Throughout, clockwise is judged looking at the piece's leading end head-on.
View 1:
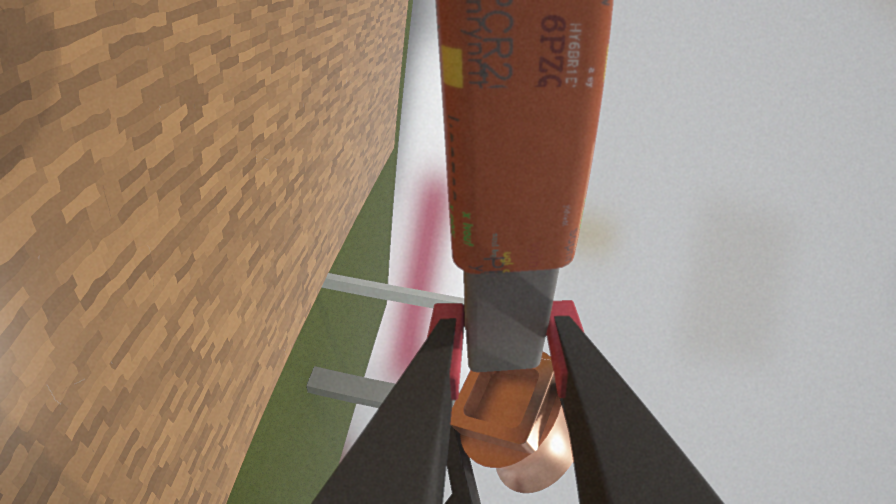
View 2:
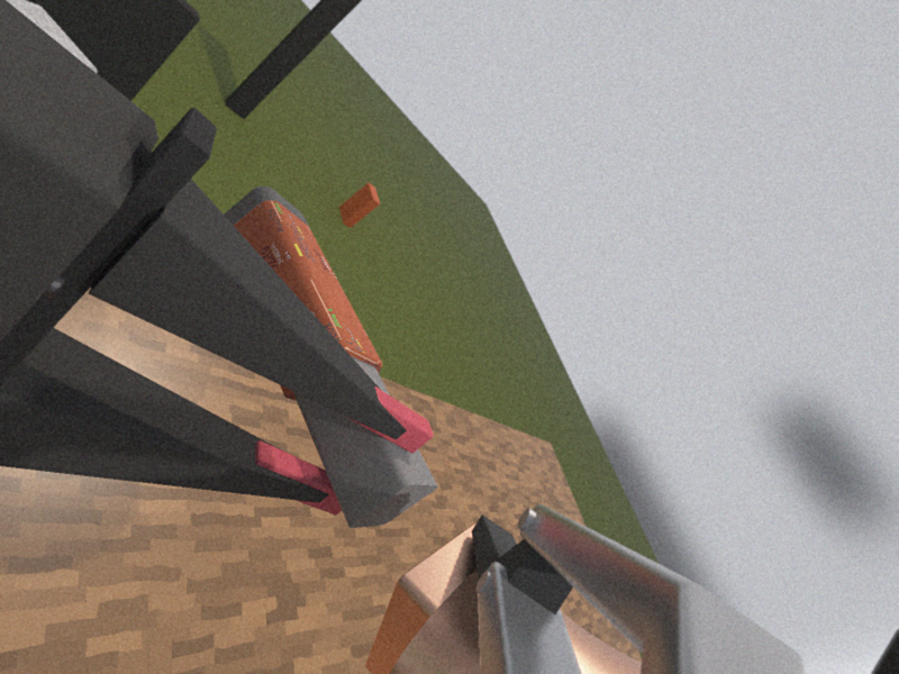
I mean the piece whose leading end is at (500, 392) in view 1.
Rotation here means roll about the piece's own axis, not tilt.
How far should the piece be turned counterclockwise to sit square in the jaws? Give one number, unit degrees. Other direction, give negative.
29

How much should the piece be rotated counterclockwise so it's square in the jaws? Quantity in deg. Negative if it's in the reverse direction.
29
